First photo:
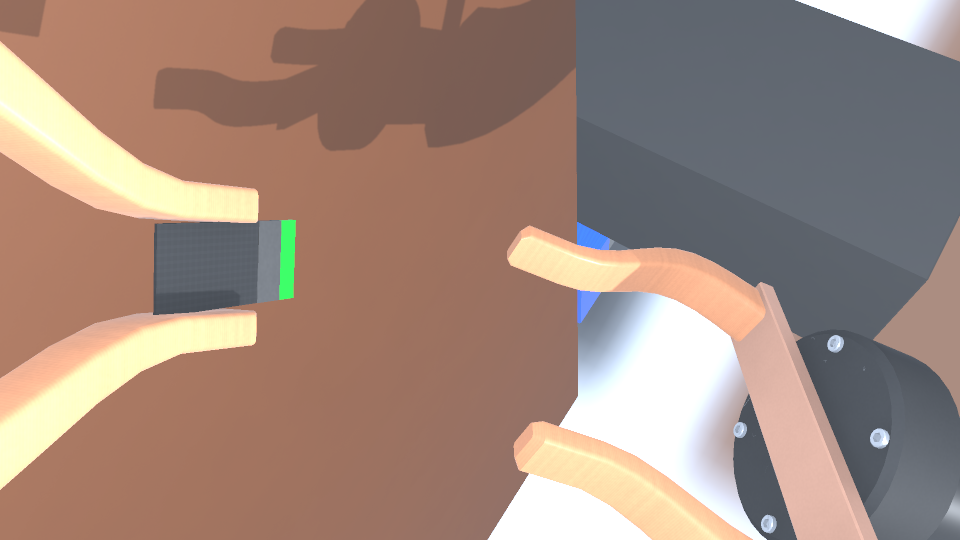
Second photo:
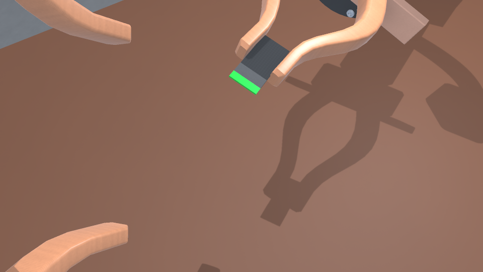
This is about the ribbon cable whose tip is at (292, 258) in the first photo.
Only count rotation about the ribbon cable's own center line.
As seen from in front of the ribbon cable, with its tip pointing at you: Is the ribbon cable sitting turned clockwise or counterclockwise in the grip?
counterclockwise

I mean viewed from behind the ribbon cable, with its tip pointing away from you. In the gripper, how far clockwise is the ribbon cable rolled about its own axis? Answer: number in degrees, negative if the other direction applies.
5

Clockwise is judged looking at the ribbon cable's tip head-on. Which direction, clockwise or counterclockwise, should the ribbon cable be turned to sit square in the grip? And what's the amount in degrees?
5° clockwise

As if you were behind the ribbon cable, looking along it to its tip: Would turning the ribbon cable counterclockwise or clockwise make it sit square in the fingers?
counterclockwise
